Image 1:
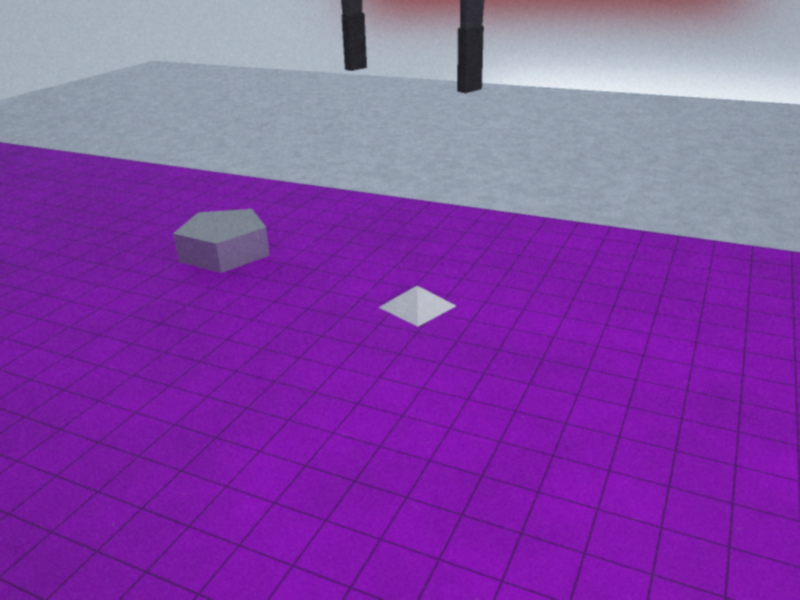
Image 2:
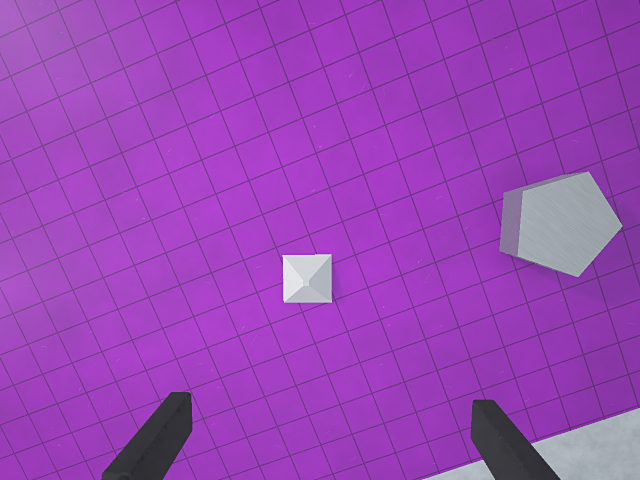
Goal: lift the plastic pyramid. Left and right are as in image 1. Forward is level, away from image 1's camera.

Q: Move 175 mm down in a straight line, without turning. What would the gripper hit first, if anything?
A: The table
